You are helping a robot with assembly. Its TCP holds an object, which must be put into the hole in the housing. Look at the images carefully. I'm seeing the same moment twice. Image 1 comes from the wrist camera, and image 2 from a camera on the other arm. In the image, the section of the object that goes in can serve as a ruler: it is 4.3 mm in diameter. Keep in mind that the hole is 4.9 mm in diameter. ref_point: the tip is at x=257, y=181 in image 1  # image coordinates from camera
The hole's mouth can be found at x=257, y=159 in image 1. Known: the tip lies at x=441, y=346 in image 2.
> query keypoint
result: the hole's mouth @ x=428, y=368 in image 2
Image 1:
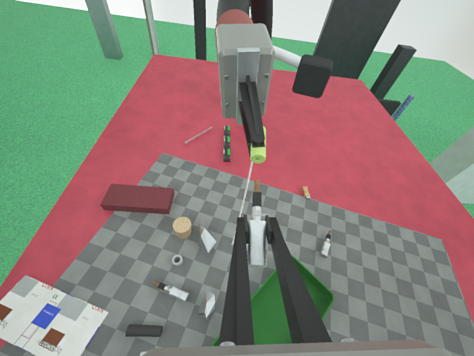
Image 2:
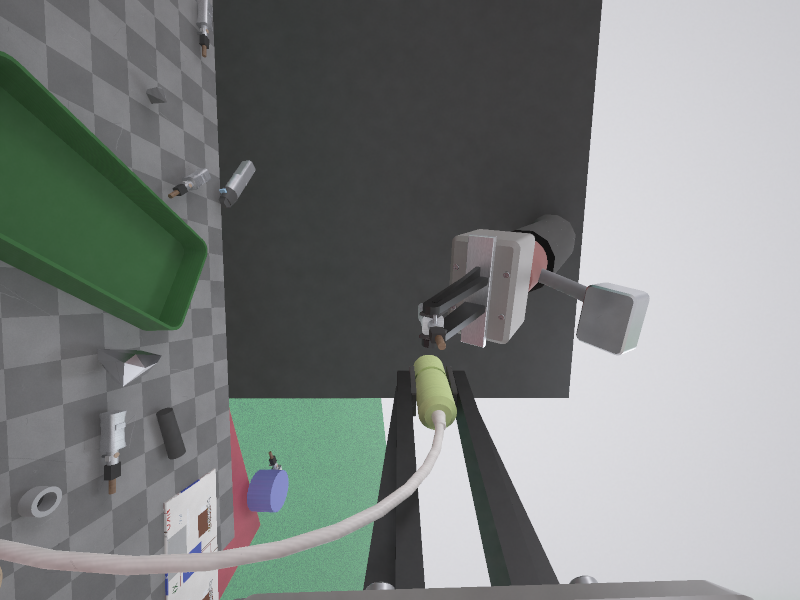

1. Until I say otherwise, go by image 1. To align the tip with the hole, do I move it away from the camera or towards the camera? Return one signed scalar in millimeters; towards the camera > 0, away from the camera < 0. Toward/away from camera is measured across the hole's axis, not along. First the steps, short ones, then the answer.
Image 1: tip at x=257, y=181, hole at x=257, y=159
Image 2: tip at x=441, y=346, hole at x=428, y=368
Let g be the gap along the axis, d the offset away from image 1's camera, and s the offset to the right in image 1
s ≈ -0.3 mm
In image 1 it looks 16.4 mm out along the axis: 0.8 g + 0.6 d = 16.4
In image 2 it looks 9.4 mm across the axis (right is positive): -0.95 d + 0.3 s = 9.4
Solving: g = 28.0 mm, d = -10.0 mm
=> -10.0

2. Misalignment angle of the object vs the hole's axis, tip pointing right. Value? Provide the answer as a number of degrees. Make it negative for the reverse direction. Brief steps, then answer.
Tip at x=257, y=181
50 mm back along its center line: x=256, y=250
If it were straight, that would be at x=255, y=249
The difference has a component of 1.3 px right
At about 1.59 px/mm, that's 1.3 / 1.59 = 0.8 mm
Its rear end leans asin(0.8 / 50) = 1° that way, so its tip points left
=> -1

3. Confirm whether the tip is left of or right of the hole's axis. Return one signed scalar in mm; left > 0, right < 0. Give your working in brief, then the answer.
Tip at x=257, y=181, hole at x=257, y=159
Gap along the axis ≈ 28.0 mm
Pushed straight in, it lands at x=257, y=151
Its miss has a component of 0.3 px left
Scale that way ≈ 1.19 px/mm
Offset = 0.3 / 1.19 = 0.3 mm
=> 0.3

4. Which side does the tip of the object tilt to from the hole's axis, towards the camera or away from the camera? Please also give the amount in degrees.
Towards, 2°
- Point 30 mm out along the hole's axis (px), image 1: x=257, y=189
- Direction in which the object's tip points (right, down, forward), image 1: [0.04, -0.87, 0.49]
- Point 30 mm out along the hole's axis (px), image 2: x=422, y=343
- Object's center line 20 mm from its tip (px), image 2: x=436, y=332
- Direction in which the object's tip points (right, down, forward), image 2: [0.08, 0.27, -0.96]
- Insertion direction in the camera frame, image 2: [0.04, 0.25, -0.97]
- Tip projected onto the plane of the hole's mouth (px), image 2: x=450, y=370
